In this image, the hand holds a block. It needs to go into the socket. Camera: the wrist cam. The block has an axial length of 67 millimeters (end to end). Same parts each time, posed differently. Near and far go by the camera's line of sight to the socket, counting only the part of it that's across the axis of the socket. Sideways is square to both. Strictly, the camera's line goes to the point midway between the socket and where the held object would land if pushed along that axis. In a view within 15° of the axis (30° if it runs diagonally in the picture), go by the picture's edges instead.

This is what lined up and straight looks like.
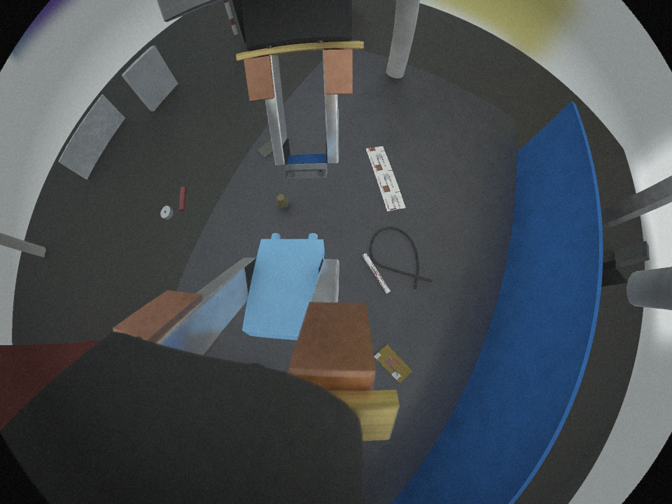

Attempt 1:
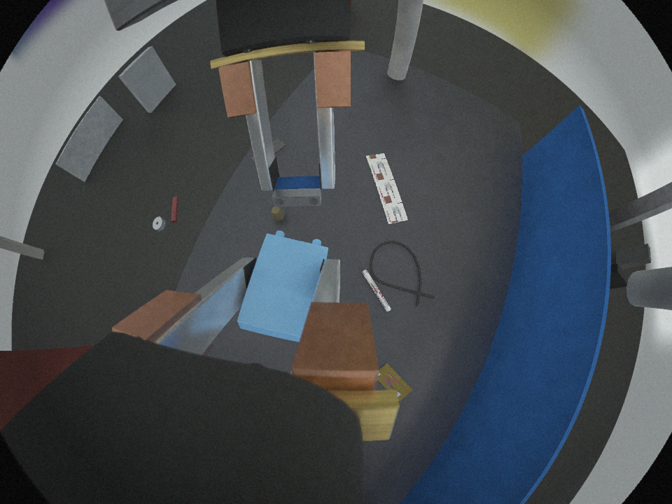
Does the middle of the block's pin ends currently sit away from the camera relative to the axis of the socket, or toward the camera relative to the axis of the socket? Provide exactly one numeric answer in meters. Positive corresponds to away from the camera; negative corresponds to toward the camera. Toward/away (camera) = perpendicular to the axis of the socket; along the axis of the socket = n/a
0.0052
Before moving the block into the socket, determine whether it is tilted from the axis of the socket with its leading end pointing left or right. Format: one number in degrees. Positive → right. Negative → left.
5
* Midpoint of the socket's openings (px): (296, 201)
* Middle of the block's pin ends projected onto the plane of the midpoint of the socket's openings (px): (303, 207)
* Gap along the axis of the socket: 0.0269 m

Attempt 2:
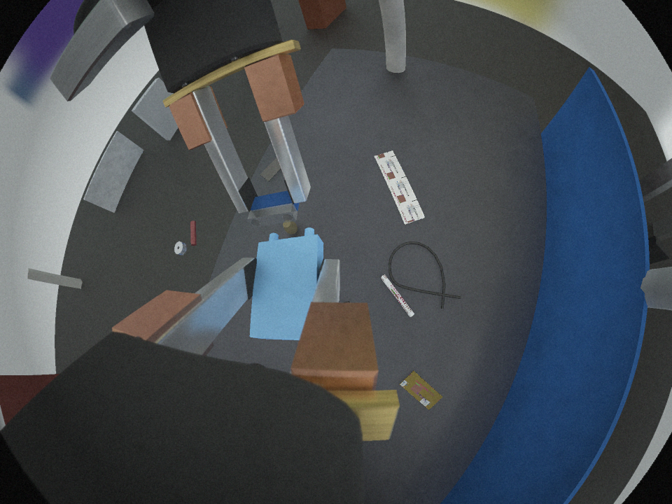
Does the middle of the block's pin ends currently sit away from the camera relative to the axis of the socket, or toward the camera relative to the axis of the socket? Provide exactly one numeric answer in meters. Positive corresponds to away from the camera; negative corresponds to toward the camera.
-0.0081
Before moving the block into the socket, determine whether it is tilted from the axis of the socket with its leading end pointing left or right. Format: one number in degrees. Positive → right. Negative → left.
-6
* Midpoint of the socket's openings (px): (270, 220)
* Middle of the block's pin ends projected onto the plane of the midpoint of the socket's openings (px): (294, 217)
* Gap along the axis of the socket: 0.0125 m

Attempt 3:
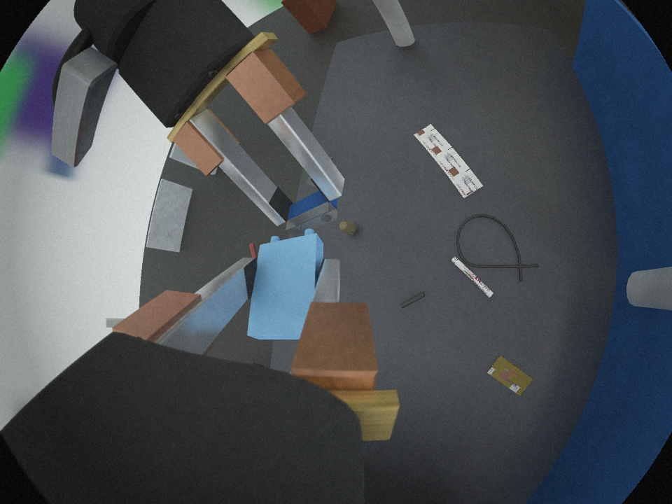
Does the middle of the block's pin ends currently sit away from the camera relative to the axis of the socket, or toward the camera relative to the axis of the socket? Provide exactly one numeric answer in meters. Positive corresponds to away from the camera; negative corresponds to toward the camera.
0.0086
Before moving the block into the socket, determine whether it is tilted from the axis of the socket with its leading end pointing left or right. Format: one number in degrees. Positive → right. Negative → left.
-2
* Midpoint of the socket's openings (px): (310, 225)
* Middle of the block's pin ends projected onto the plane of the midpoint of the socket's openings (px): (292, 230)
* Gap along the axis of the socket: 0.0028 m

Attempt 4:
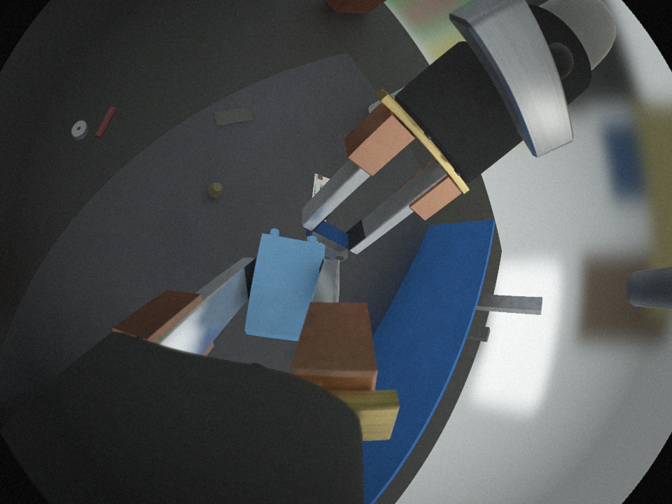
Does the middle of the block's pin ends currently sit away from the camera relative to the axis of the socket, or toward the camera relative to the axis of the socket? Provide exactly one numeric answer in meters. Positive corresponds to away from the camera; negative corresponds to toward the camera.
-0.0224
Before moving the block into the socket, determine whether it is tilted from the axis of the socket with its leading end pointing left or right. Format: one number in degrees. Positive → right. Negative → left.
-2
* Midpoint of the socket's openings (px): (326, 252)
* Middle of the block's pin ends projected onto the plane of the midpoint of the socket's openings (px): (294, 230)
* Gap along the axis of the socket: 0.0028 m

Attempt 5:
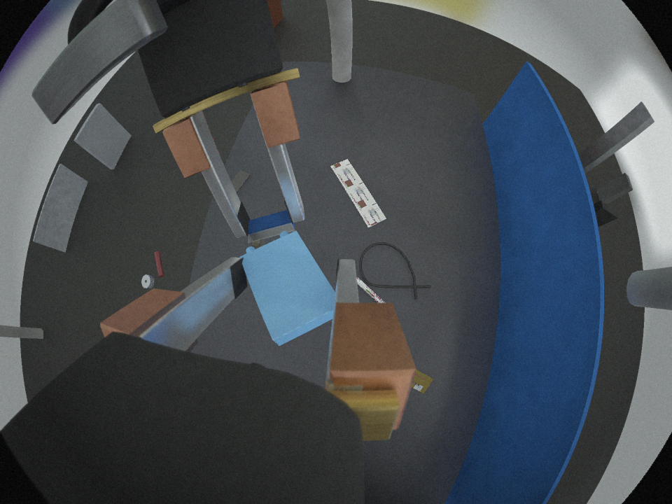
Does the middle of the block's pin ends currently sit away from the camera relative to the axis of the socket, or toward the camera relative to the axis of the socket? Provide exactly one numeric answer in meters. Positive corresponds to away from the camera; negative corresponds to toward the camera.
-0.0093
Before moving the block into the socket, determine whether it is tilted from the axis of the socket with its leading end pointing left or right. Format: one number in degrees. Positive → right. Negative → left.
-17
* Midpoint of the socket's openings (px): (271, 241)
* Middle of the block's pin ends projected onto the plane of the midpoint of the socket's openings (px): (266, 233)
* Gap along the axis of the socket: 0.0075 m

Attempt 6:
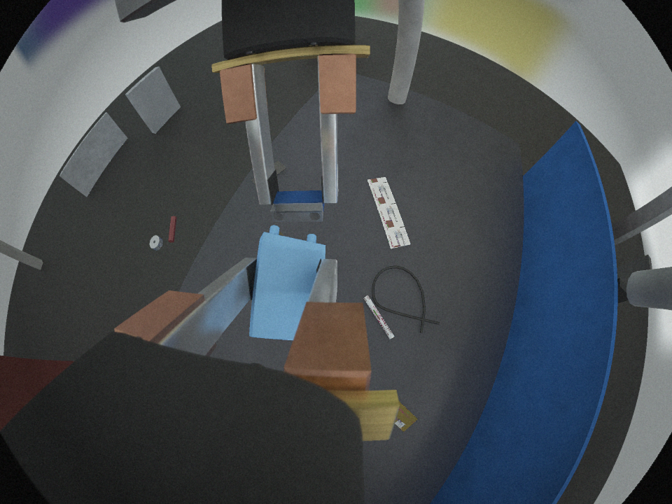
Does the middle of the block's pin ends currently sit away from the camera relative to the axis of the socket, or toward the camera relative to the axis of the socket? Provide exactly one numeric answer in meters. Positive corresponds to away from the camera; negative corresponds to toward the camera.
0.0020
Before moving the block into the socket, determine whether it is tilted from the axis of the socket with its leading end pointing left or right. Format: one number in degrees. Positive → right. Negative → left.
-6
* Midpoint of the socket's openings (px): (296, 216)
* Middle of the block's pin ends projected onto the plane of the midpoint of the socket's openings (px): (296, 218)
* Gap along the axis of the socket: 0.0118 m

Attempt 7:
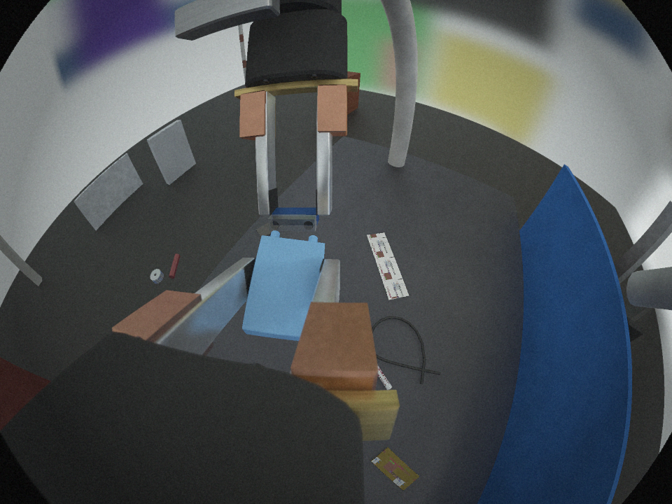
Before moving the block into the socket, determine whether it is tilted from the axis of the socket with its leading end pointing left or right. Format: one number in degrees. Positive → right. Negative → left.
-13
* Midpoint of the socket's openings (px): (291, 225)
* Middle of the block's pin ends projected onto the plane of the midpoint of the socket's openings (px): (298, 225)
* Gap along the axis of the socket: 0.0144 m
